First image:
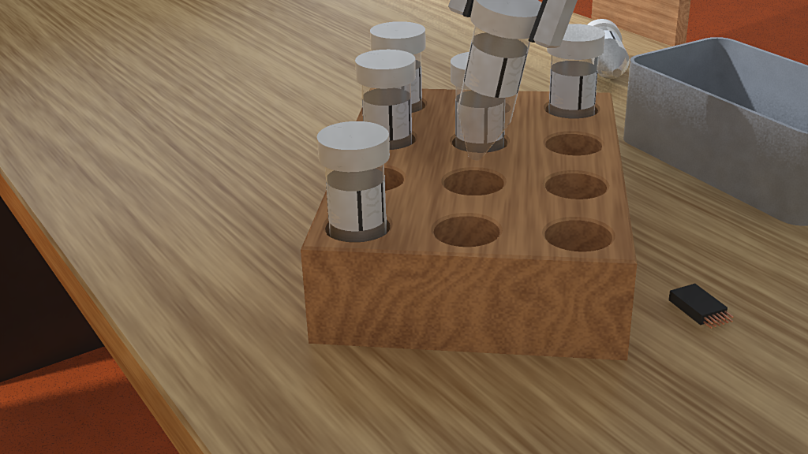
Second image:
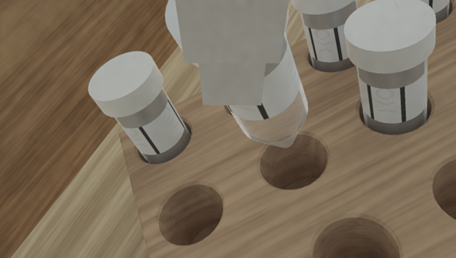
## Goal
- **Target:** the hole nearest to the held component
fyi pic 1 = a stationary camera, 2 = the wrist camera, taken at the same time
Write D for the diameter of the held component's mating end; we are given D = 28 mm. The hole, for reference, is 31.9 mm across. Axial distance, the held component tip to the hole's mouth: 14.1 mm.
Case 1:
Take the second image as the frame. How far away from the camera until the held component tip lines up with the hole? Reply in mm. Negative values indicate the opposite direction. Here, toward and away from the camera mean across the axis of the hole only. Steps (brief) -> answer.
The second image: tip at (285, 140), hole at (292, 159)
The first image: tip at (474, 156), hole at (473, 180)
Let g be the gap along the axis, d the offset away from the second image's camera, and s the offset to the right in the second image
s ≈ 0.0 mm
In the second image it looks 8.5 mm out along the axis: 0.63 g + 0.78 d = 8.5
In the first image it looks 12.6 mm out along the axis: 0.9 g + 0.11 d + 0.43 s = 12.6
Solving: g = 14.1 mm, d = -0.5 mm
=> +0.5
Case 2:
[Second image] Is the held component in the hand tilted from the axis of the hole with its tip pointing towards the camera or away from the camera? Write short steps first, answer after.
If it were straight, the held component would be seen about 42° from end-on
It's seen about 30° from end-on
Its top leans 42 - 30 = 12° towards the camera, so its tip points away from the camera
=> Away
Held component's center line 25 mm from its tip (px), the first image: (484, 115)
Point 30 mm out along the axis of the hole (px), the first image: (474, 128)
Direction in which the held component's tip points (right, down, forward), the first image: [-0.15, 0.81, 0.56]
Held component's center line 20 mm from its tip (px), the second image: (275, 117)
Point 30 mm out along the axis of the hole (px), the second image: (277, 115)
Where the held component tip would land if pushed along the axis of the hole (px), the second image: (292, 159)
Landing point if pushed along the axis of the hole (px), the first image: (474, 181)
